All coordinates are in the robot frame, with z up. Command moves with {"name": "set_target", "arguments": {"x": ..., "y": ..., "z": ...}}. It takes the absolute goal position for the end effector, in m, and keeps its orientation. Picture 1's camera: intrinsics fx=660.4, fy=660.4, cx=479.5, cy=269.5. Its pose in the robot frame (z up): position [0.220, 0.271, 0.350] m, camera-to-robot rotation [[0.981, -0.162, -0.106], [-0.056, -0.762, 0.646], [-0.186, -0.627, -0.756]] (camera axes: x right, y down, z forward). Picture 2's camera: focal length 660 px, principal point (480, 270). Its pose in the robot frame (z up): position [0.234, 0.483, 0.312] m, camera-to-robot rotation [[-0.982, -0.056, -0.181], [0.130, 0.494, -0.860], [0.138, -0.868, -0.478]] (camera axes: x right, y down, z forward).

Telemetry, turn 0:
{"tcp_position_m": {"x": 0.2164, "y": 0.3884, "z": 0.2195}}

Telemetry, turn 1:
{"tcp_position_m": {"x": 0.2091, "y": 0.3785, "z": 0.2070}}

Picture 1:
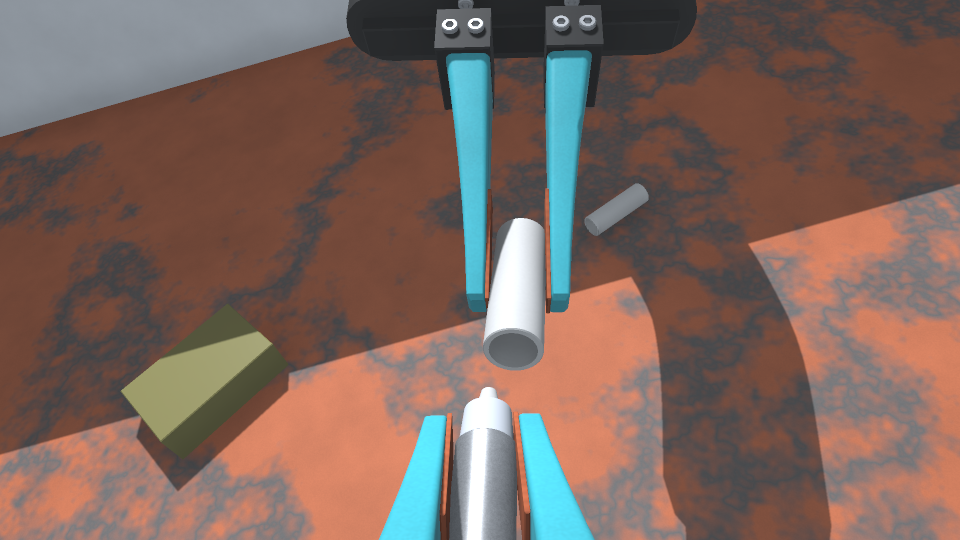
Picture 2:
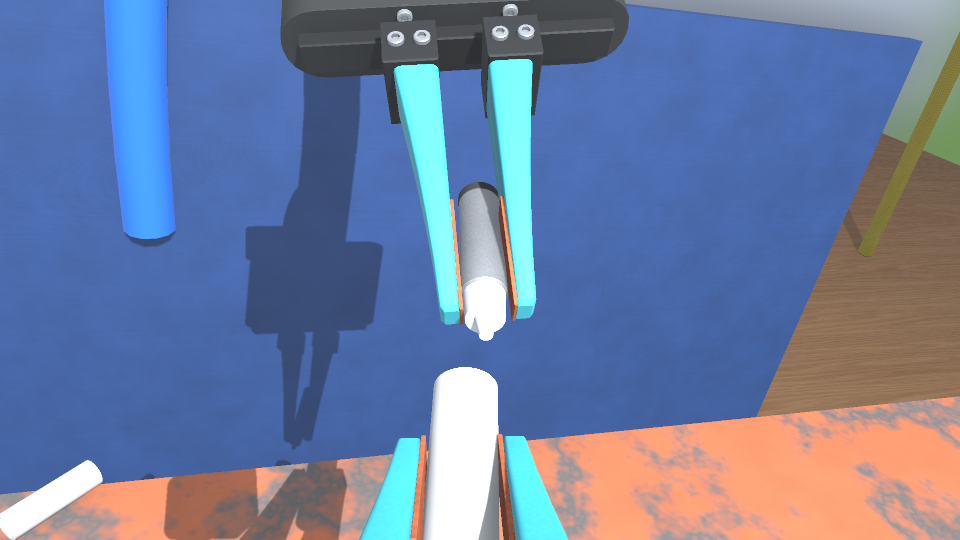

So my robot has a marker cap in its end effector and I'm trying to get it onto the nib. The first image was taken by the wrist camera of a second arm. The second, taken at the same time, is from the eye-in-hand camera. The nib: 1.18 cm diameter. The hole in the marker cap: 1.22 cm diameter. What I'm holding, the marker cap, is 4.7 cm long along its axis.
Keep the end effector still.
{"name": "set_target", "arguments": {"x": 0.2091, "y": 0.3785, "z": 0.2070}}

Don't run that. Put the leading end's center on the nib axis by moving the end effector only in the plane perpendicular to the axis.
{"name": "set_target", "arguments": {"x": 0.2041, "y": 0.3794, "z": 0.2096}}
